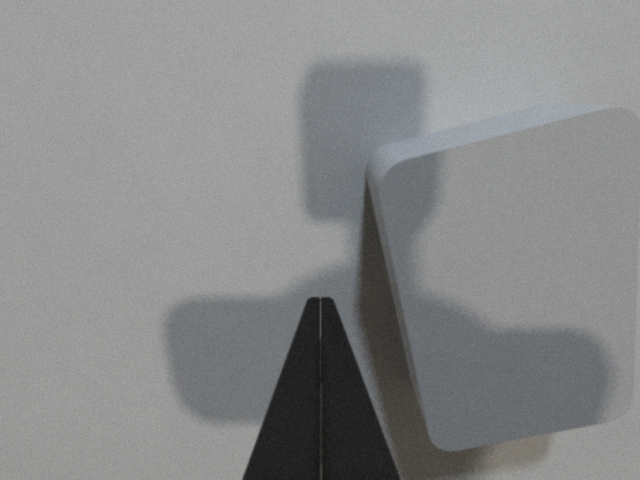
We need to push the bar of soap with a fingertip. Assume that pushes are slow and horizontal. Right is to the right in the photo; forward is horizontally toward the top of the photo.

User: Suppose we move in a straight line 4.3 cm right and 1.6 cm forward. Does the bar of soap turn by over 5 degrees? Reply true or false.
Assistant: true

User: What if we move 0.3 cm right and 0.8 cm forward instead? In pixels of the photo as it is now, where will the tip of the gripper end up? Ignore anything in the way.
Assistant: (332, 278)

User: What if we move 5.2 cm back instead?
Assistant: (320, 447)

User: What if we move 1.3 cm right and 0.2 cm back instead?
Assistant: (366, 309)
